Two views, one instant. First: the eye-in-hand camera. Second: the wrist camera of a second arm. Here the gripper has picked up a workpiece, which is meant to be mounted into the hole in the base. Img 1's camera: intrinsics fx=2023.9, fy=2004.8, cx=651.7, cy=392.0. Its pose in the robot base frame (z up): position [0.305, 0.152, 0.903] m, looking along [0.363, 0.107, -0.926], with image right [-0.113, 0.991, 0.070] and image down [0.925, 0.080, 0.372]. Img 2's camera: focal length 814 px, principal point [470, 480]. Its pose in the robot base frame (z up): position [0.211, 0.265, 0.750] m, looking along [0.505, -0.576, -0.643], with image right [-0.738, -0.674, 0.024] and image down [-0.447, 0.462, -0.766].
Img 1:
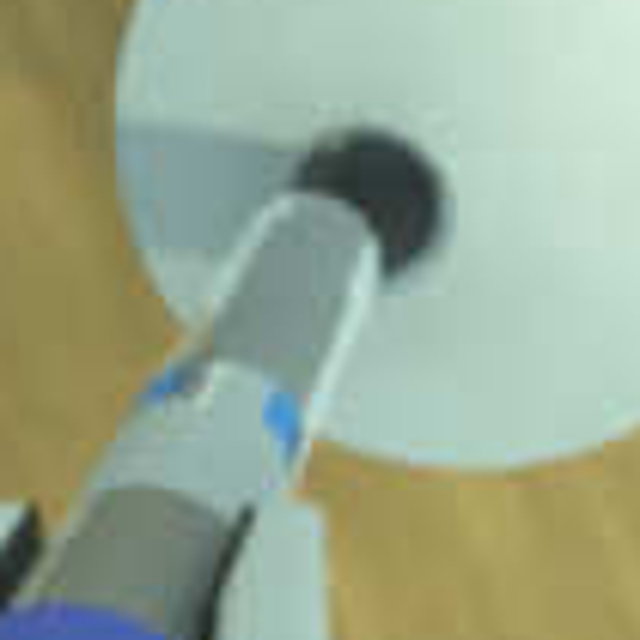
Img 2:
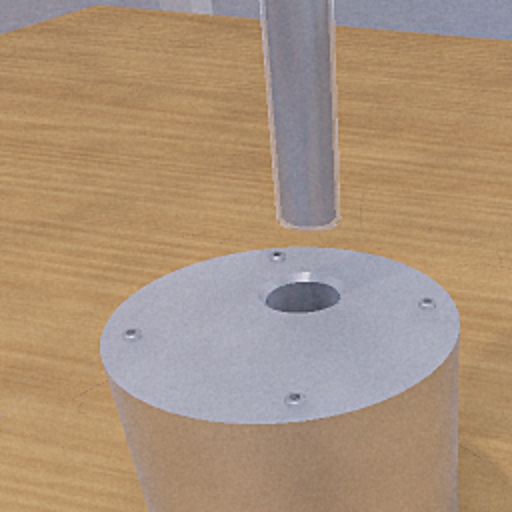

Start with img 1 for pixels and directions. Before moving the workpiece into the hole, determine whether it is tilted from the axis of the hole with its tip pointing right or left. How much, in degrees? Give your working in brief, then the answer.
Tip at [311, 256]
50 mm back along its center line: [235, 407]
If it were straight, that would be at [269, 407]
The difference has a component of 33.6 px left
At about 10.02 px/mm, that's 33.6 / 10.02 = 3.4 mm
Its rear end leans asin(3.4 / 50) = 4° that way, so its tip points right
Answer: right, 4°
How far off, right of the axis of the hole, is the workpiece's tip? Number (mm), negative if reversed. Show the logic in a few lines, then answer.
Tip at [311, 256], hole at [362, 213]
Gap along the axis ≈ 18.7 mm
Pushed straight in, it lands at [323, 213]
Its miss has a component of 37.3 px left
Scale that way ≈ 7.62 px/mm
Offset = 37.3 / 7.62 = 4.9 mm
Answer: -4.9
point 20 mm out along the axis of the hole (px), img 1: [352, 259]
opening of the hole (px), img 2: [302, 291]
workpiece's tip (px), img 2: [308, 221]
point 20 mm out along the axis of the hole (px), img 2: [294, 222]
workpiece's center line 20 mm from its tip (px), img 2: [304, 144]
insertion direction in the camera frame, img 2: [-0.02, 0.77, 0.64]
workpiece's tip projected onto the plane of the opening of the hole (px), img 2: [315, 285]
